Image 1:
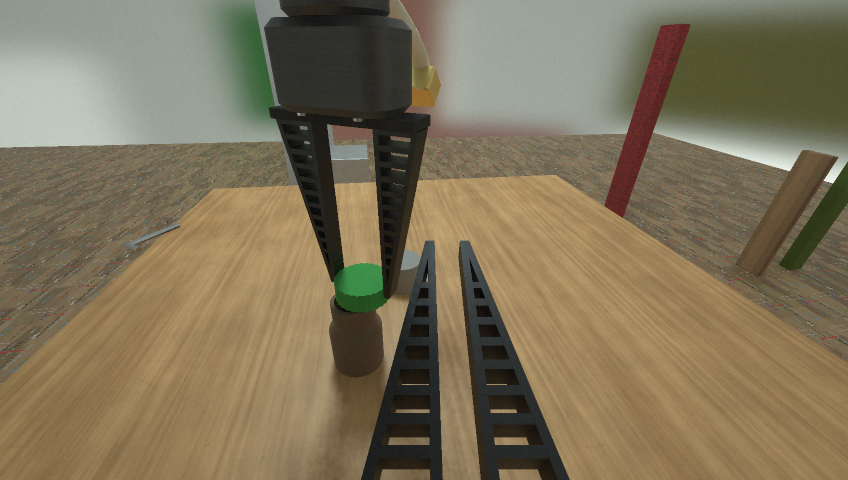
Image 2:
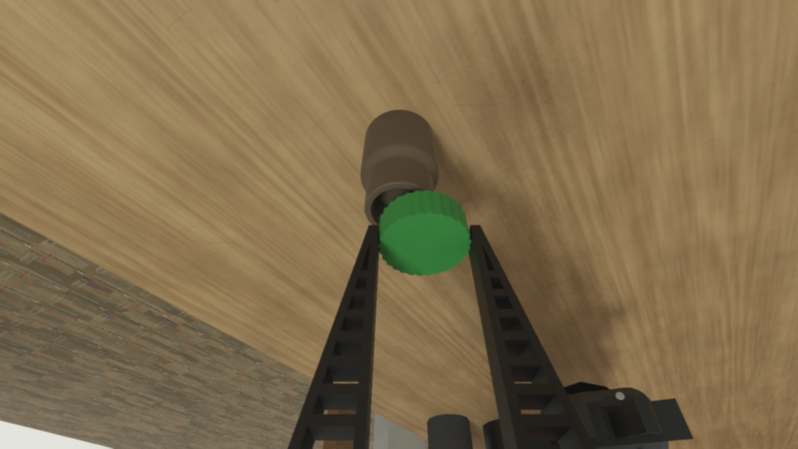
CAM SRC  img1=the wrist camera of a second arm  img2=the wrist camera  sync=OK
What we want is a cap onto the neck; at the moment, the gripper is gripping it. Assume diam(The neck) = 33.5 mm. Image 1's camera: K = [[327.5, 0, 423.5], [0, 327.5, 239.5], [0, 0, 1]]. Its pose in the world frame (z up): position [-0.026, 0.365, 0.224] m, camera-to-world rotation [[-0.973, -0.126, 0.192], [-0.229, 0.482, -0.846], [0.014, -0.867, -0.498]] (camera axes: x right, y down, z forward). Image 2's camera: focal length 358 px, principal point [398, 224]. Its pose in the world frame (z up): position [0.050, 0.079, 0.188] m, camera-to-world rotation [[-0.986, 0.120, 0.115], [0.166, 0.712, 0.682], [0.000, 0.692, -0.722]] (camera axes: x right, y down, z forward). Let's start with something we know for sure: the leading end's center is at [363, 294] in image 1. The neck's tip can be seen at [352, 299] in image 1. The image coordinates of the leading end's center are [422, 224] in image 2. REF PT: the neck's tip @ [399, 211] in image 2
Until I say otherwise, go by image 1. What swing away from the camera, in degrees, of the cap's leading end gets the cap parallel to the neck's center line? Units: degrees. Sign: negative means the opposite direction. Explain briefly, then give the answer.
If it were straight, the cap would be seen about 51° from end-on
It's seen about 51° from end-on
Its rear end leans 51 - 51 = 0°
So: 0

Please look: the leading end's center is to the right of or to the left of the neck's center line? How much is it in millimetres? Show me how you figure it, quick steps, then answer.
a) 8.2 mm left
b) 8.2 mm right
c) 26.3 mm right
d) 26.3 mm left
Leading end at [363, 294], neck at [352, 299]
Gap along the axis ≈ 9.1 mm
Pushed straight on, it lands at [364, 303]
Its miss has a component of 11.3 px to the right
Scale that way ≈ 1.37 px/mm
Offset = 11.3 / 1.37 = 8.2 mm
So: b

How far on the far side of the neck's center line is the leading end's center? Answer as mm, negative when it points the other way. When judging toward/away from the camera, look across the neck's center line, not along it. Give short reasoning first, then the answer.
Image 1: leading end at [363, 294], neck at [352, 299]
Image 2: leading end at [422, 224], neck at [399, 211]
Let g be the gap along the axis, d the offset away from image 1's camera, and s the offset to the right in image 1
s ≈ 8.3 mm
In image 1 it looks 2.9 mm out along the axis: 0.77 g + 0.63 d - 0.01 s = 2.9
In image 2 it looks 6.1 mm out along the axis: 0.66 g - 0.6 d - 0.44 s = 6.1
Solving: g = 9.0 mm, d = -6.3 mm
So: -6.3
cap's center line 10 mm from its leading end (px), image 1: [362, 283]
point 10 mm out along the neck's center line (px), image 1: [351, 289]
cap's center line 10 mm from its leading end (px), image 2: [424, 240]
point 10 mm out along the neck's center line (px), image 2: [399, 225]
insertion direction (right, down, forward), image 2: [0.00, -0.69, 0.72]
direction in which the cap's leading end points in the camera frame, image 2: [-0.02, -0.69, 0.73]
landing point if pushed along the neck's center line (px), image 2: [421, 211]
